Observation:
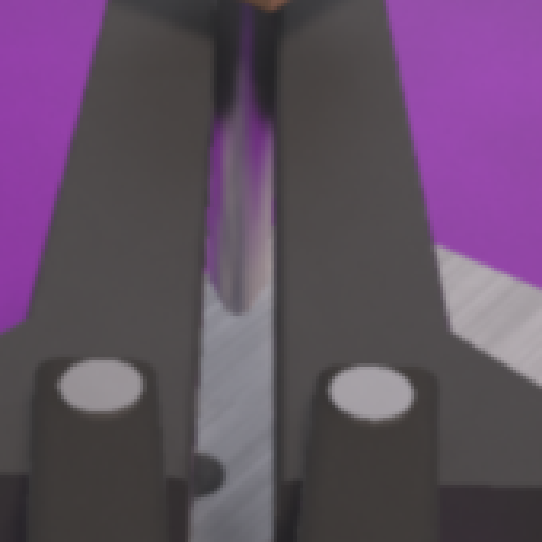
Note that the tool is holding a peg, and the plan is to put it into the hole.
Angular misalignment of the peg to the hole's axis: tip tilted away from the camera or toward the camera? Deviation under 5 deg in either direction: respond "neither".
neither
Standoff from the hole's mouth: 9 mm
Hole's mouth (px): (189, 473)
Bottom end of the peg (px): (237, 306)
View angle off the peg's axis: 54 deg
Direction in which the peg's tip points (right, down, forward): [-0.03, 0.93, 0.35]

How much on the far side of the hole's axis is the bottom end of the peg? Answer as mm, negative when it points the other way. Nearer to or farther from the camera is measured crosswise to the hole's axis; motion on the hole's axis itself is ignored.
+9

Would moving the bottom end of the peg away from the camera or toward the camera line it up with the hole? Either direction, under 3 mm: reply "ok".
Toward
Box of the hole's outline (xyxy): [154, 450, 224, 497]
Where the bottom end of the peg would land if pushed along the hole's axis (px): (234, 400)
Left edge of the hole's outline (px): (154, 473)
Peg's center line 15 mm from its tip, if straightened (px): (241, 147)

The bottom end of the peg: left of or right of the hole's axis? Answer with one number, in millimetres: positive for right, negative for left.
+4

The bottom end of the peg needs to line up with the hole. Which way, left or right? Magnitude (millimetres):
4 mm left
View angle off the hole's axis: 51 deg

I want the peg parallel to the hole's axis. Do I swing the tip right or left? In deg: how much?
0 deg
